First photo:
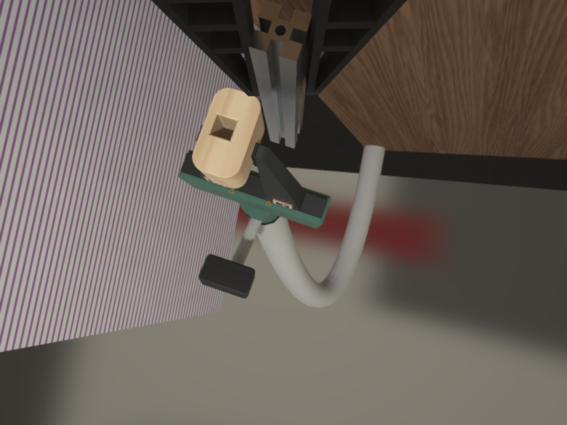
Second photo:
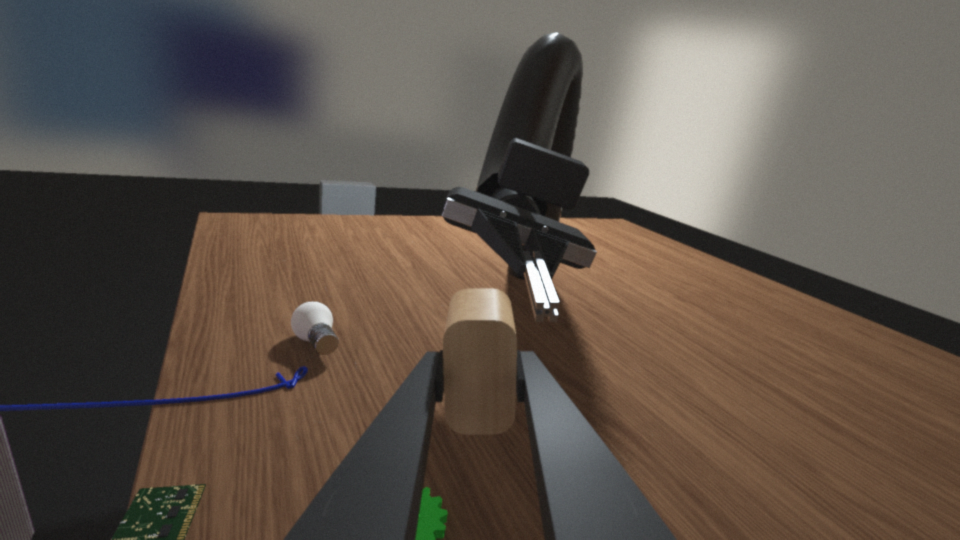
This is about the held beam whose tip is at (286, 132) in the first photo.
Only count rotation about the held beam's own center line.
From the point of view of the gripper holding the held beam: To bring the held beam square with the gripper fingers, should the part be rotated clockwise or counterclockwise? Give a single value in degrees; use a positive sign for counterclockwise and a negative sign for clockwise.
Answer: 19
